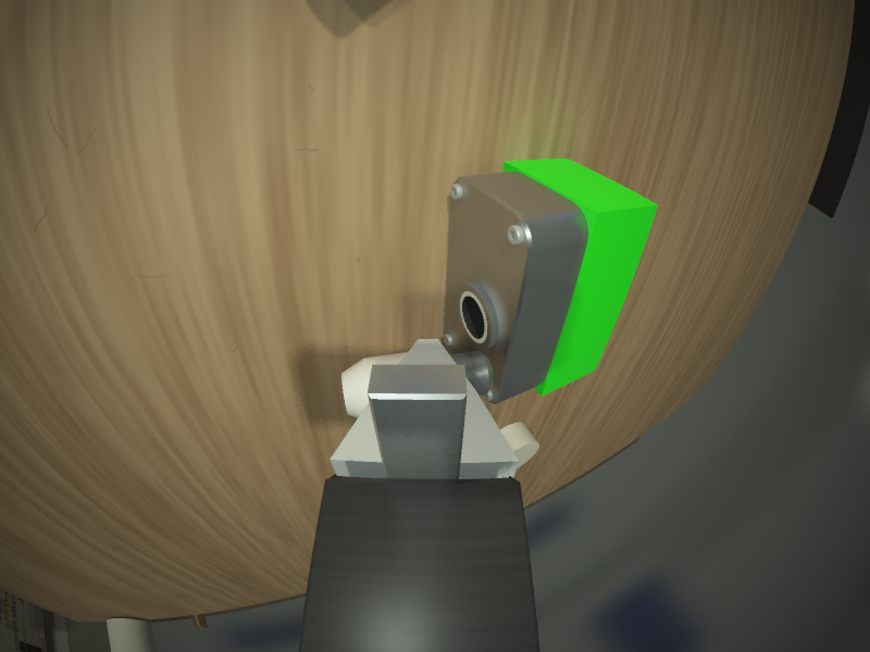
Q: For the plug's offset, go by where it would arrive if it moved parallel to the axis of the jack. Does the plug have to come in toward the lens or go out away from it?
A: out

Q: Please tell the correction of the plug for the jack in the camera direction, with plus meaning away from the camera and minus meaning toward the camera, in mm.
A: +2.8 mm

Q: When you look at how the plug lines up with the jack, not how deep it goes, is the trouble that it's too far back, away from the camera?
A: No

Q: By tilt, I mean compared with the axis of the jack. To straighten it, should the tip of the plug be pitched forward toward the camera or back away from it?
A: The tip should be pitched back away from the camera.

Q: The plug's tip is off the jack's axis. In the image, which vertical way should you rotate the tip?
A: Up

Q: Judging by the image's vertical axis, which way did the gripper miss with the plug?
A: Down

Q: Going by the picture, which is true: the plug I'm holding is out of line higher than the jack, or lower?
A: lower

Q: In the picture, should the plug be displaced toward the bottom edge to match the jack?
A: No
